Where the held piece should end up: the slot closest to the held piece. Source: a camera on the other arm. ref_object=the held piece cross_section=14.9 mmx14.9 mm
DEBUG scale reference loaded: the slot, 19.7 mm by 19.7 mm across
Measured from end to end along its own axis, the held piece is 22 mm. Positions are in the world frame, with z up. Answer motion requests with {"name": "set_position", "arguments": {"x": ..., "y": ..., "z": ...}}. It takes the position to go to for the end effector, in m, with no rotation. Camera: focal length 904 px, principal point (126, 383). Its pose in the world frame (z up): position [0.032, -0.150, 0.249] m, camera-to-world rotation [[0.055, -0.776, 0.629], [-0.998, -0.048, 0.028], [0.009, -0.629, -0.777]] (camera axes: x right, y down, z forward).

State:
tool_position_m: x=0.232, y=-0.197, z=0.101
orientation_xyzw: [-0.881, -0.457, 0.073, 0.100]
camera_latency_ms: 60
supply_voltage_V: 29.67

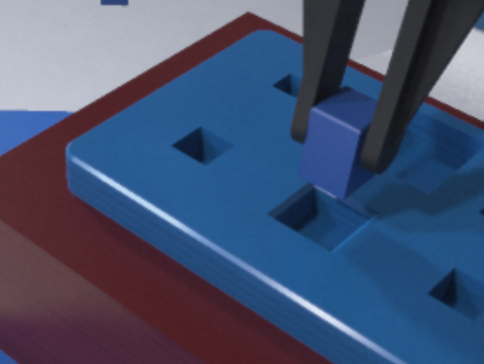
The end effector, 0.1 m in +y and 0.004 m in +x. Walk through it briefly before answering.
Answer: Now at x=0.232, y=-0.197, z=0.101
Move by x=0.004, y=0.100, z=0.000
x: 0.232 + 0.004 = 0.236
y: -0.197 + 0.100 = -0.097
z: 0.101 + 0.000 = 0.101
Final answer: {"name": "set_position", "arguments": {"x": 0.236, "y": -0.097, "z": 0.101}}
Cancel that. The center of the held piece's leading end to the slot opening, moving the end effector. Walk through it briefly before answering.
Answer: Now at x=0.232, y=-0.197, z=0.101
Move by x=-0.002, y=0.002, z=-0.012
x: 0.232 - 0.002 = 0.230
y: -0.197 + 0.002 = -0.195
z: 0.101 - 0.012 = 0.089
Final answer: {"name": "set_position", "arguments": {"x": 0.230, "y": -0.195, "z": 0.089}}
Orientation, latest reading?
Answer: [-0.881, -0.457, 0.073, 0.100]
